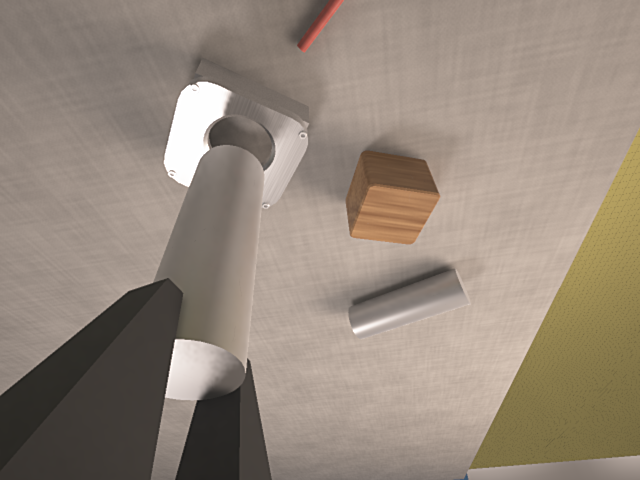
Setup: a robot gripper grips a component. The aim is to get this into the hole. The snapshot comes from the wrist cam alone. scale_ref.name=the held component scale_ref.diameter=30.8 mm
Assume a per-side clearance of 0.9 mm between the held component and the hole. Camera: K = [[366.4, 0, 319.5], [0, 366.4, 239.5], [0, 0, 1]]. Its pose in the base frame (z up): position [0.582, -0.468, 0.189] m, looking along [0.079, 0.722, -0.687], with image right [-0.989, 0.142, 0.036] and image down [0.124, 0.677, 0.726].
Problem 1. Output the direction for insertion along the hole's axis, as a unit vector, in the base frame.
[0.00, 0.00, -1.00]
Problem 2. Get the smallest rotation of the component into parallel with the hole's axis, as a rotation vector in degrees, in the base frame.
[-5, 2, 0]
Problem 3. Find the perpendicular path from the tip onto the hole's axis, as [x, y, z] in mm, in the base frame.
[-0.9, 1.1, 0.0]
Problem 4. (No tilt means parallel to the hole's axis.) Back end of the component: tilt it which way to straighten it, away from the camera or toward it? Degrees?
Away from the camera, 5°
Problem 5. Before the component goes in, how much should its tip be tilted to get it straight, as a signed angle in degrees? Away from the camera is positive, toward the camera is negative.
-5°
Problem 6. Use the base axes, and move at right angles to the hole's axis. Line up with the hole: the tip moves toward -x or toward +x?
-x
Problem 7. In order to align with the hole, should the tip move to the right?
yes
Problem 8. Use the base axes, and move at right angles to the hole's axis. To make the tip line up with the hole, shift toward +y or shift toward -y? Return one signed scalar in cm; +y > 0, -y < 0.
+0.1
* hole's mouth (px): (239, 148)
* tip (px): (230, 175)
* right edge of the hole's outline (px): (270, 156)
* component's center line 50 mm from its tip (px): (214, 248)
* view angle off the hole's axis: 34°
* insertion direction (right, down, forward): [-0.04, -0.73, 0.69]
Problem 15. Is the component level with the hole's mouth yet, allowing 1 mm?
no
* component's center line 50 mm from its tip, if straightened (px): (213, 257)
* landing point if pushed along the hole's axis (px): (237, 146)
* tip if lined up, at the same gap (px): (233, 177)
